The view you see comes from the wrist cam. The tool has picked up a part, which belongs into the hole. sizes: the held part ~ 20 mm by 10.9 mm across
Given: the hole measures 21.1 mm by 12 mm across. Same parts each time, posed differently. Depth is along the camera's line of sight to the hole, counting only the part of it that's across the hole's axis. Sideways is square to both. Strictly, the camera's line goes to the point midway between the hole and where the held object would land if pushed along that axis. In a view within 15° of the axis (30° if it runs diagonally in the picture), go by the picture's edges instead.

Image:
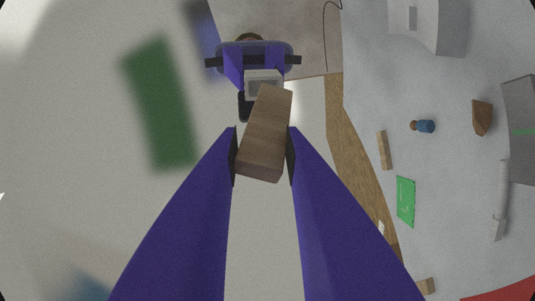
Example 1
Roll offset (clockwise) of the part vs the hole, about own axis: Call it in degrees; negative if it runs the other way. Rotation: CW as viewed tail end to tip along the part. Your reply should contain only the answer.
12.0

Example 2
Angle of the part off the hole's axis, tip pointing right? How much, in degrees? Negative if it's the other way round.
20.5
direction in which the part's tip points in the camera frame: [0.16, -0.76, 0.63]

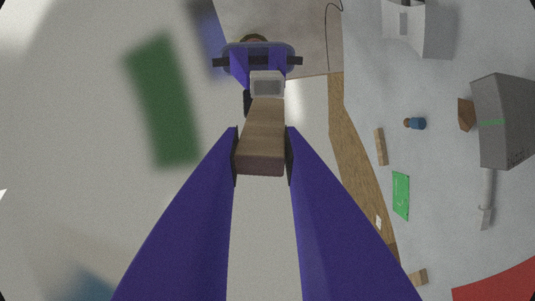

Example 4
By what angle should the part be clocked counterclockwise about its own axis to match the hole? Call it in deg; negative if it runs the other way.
0.0

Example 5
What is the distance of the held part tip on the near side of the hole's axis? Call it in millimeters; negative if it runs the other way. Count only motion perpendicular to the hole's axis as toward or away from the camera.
-2.4

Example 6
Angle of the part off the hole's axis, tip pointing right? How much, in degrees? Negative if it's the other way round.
9.8
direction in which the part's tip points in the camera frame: [0.07, -0.61, 0.79]

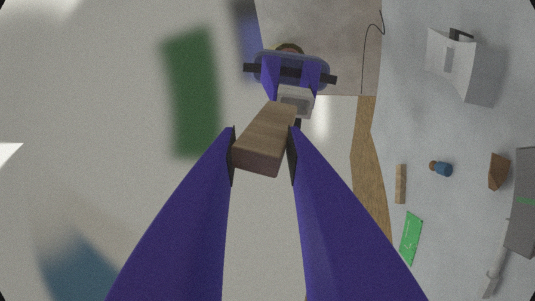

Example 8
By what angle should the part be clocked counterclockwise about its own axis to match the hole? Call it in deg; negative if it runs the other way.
0.9

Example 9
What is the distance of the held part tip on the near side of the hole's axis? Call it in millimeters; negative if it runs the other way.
1.7

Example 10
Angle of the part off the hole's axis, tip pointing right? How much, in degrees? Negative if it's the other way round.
9.1
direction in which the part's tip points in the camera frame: [0.25, -0.53, 0.81]
